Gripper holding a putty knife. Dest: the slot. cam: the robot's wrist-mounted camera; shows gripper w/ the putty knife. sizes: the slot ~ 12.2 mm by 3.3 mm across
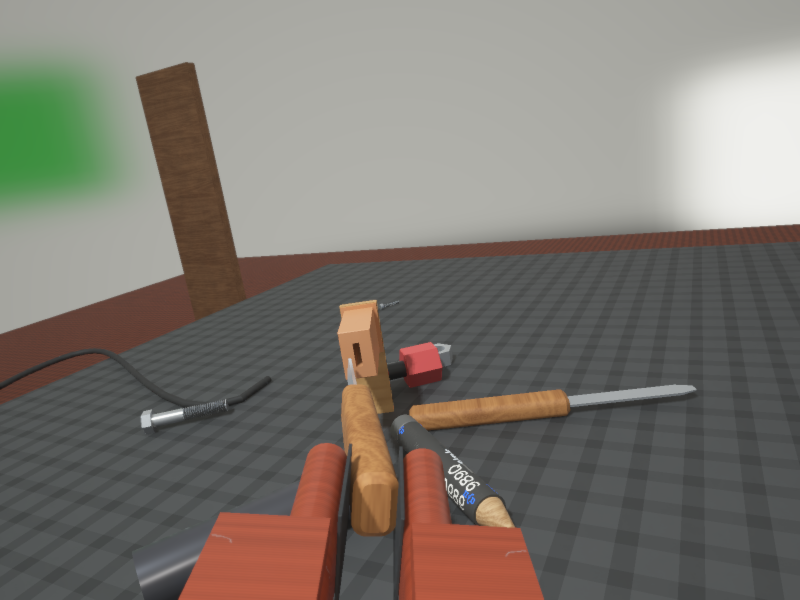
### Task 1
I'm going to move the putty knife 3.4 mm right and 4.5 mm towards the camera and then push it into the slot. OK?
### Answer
No. Tilt the putty knife's rear end 5 degrees left and 10 degrees away from the camera, pivoting on its tip. Twist it 12 degrees counterclockwise, as seen from its rear end. Then make that move, and slide it straight in.
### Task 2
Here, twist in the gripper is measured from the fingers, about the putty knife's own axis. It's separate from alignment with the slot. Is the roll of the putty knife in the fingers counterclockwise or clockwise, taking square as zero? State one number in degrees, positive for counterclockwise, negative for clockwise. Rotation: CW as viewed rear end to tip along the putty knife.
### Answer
0
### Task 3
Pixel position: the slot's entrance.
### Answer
(357,354)
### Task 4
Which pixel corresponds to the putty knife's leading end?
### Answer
(348,365)
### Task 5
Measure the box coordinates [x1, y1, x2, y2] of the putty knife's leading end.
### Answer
[347, 360, 349, 370]
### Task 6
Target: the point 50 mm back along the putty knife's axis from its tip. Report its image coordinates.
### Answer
(353,393)
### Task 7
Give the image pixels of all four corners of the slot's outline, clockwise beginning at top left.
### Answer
(352,343), (359,342), (363,366), (356,367)
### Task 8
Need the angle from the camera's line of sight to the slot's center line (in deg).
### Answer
20 degrees
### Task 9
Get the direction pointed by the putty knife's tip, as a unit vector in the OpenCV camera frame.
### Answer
[-0.13, -0.11, 0.99]
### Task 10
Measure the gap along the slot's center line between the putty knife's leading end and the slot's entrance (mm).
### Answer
4.2 mm
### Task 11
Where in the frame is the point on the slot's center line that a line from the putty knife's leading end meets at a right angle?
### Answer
(357,357)
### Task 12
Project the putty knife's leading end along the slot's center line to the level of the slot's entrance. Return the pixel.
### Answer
(349,362)
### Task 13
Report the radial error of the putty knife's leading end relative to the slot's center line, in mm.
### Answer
5.6 mm
